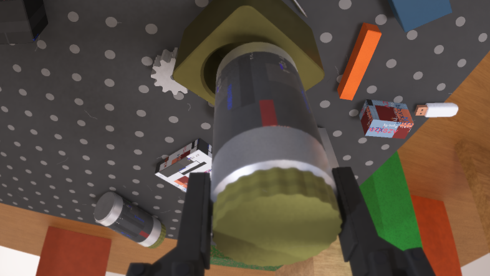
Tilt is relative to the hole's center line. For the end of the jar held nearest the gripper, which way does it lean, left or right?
right
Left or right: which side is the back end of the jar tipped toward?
Right
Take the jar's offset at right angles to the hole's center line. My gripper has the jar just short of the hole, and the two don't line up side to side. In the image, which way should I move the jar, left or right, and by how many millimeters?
Left, 9.5 mm
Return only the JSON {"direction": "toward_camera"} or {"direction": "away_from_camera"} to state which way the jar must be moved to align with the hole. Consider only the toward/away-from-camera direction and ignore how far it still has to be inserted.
{"direction": "away_from_camera"}
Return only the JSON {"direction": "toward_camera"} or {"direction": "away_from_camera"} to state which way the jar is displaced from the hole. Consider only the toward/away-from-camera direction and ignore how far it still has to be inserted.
{"direction": "toward_camera"}
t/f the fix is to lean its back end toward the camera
false
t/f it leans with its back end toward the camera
true
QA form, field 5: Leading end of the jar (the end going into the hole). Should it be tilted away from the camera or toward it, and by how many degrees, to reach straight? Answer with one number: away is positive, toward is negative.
-10°
